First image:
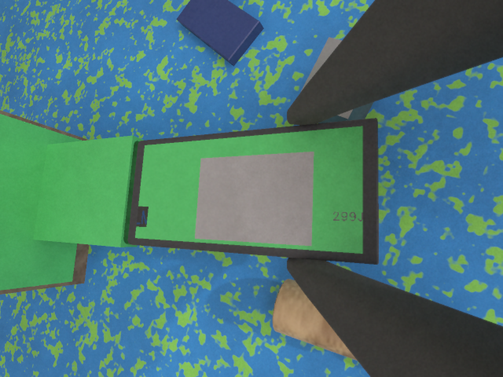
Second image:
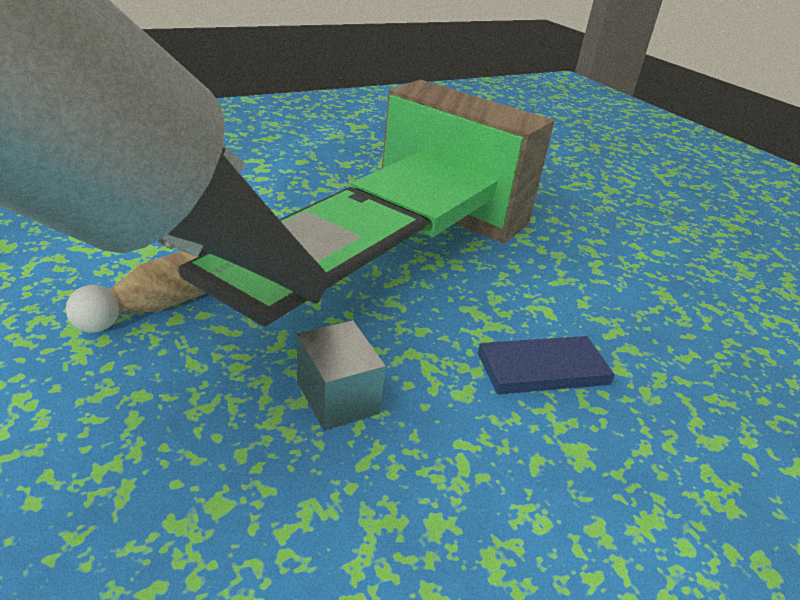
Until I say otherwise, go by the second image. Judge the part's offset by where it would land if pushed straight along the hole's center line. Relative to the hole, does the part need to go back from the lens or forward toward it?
Back from the lens, 1.4 mm.
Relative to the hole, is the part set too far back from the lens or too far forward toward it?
Too far forward toward the lens, 1.4 mm.
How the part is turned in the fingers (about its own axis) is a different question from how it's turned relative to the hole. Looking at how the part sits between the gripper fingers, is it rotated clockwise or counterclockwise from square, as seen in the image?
Clockwise
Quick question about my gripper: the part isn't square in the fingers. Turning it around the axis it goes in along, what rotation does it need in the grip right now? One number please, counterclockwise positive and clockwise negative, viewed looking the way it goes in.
9°
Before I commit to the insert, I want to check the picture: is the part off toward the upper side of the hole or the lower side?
It's off toward the upper side in the picture.
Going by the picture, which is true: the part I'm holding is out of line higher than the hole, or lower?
higher
